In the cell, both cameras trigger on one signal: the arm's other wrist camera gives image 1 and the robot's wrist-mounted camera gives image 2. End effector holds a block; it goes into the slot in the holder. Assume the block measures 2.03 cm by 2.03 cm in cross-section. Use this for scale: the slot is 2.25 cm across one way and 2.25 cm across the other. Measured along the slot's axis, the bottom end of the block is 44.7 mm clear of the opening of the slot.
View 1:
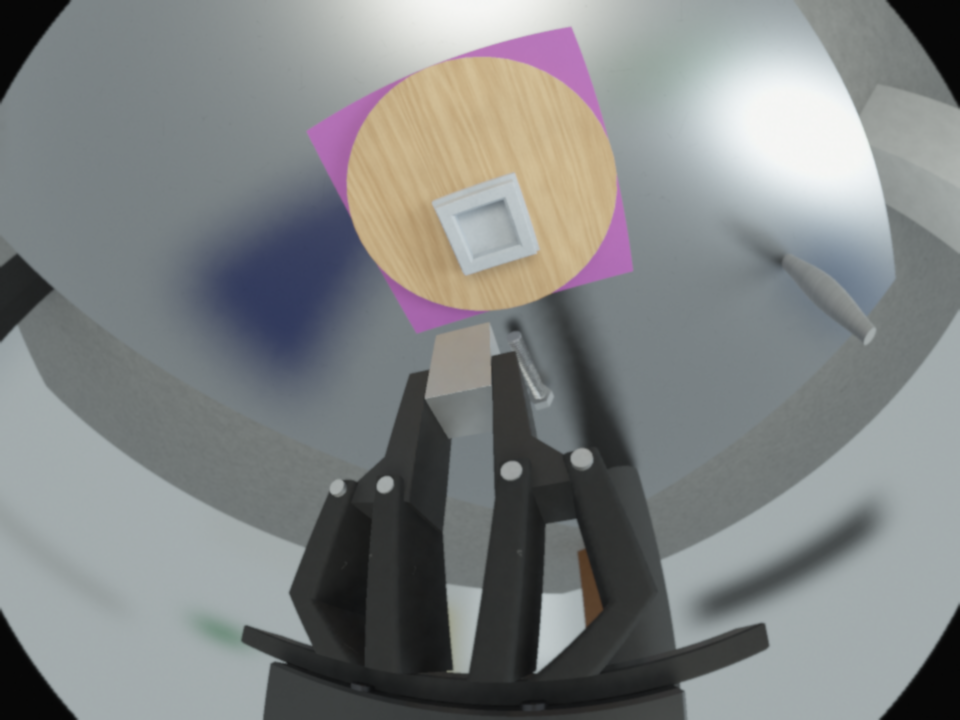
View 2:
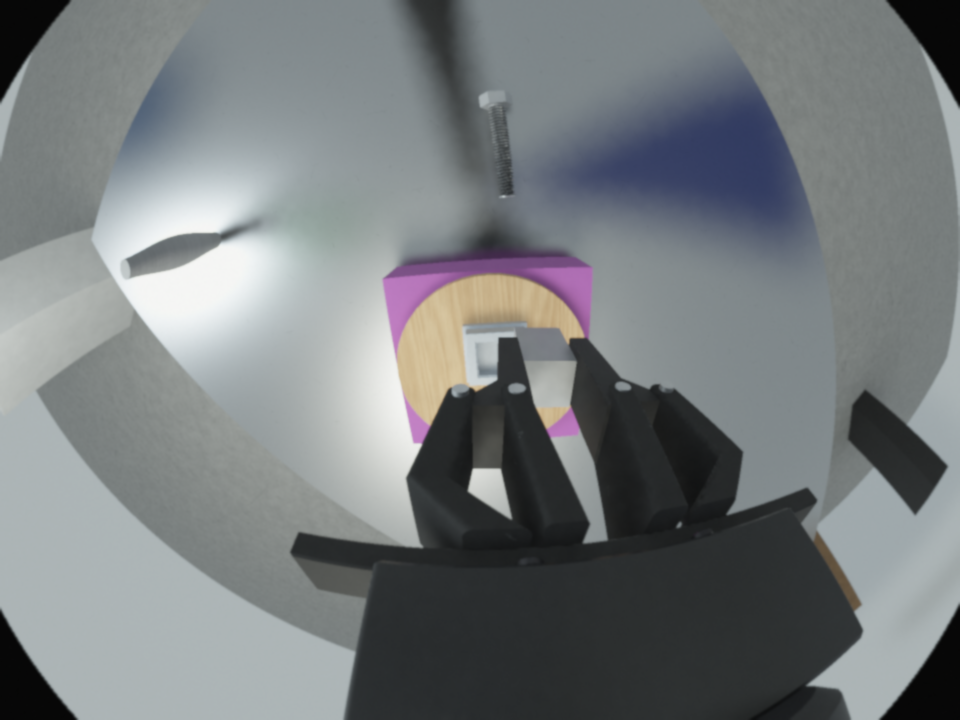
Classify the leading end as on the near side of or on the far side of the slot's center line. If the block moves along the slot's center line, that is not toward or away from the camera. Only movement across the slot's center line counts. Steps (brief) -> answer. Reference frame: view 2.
View 2: leading end at (535, 348), slot at (496, 359)
View 1: leading end at (470, 349), slot at (487, 231)
Let g be the gap along the axis, d the offset away from view 2's camera, and s the offset to the right in view 2
s ≈ 21.0 mm
In view 2 it looks -3.3 mm out along the axis: 0.45 g + 0.89 d - 0.1 s = -3.3
In view 1 it looks 43.8 mm out along the axis: 0.32 g - 0.83 d + 0.45 s = 43.8
Solving: g = 44.9 mm, d = -24.1 mm
So: Near side
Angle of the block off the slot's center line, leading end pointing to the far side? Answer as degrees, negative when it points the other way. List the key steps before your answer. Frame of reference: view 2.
Leading end at (535, 348)
30 mm back along its center line: (546, 382)
If it were straight, that would be at (547, 381)
The difference has a component of 0.7 px to the far side
At about 2.25 px/mm, that's 0.7 / 2.25 = 0.3 mm
Its tail end leans asin(0.3 / 30) = 1° that way, so its leading end points to the near side
So: -1
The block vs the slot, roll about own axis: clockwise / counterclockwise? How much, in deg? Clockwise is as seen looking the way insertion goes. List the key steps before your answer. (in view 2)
Across its leading end, its midline runs from (513, 347) to (557, 348)
Matched to the slot, that would run from (513, 349) to (557, 347)
So it's rolled about 3° clockwise
So: 3 degrees clockwise
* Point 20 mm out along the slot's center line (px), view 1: (487, 247)
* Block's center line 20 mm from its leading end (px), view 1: (469, 387)
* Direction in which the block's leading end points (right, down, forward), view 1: [0.01, -0.63, 0.78]
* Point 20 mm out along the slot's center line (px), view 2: (498, 375)
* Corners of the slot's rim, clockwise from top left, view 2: (476, 343), (514, 341), (515, 374), (479, 376)
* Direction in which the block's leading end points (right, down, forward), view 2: [0.01, -0.45, 0.89]
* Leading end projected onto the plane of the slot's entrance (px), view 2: (523, 315)
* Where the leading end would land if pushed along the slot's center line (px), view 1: (474, 292)
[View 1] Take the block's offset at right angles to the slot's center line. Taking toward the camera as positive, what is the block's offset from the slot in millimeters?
-31.5 mm
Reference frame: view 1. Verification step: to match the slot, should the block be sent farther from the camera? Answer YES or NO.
NO
